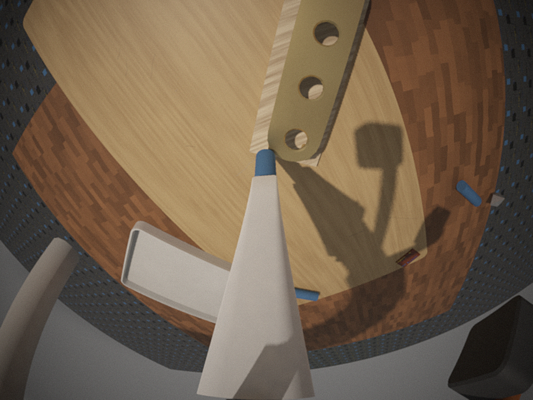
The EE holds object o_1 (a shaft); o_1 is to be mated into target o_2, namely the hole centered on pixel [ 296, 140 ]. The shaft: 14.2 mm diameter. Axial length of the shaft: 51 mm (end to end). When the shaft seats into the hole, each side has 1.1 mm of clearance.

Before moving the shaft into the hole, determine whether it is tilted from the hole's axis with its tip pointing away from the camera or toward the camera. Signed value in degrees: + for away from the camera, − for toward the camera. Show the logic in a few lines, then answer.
Tip at [265, 157]
20 mm back along its center line: [265, 173]
If it were straight, that would be at [264, 170]
The difference has a component of 3.5 px away from the camera
At about 1.34 px/mm, that's 3.5 / 1.34 = 2.6 mm
Its rear end leans asin(2.6 / 20) = 7° that way, so its tip points toward the camera
Final answer: -7
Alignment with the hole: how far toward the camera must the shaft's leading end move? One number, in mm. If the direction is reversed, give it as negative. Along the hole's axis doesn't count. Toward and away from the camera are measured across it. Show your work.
Tip at [265, 157], hole at [296, 140]
Gap along the axis ≈ 4.9 mm
Pushed straight in, it lands at [265, 154]
Its miss has a component of 12.3 px away from the camera
Scale that way ≈ 1.25 px/mm
Offset = 12.3 / 1.25 = 9.8 mm
Final answer: 9.8
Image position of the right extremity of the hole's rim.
[307, 140]
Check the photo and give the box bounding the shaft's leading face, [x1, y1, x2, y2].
[255, 148, 275, 165]
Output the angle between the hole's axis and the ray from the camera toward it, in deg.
22 deg
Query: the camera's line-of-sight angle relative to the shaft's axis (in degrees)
33 deg
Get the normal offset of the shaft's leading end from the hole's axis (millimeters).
24.9 mm
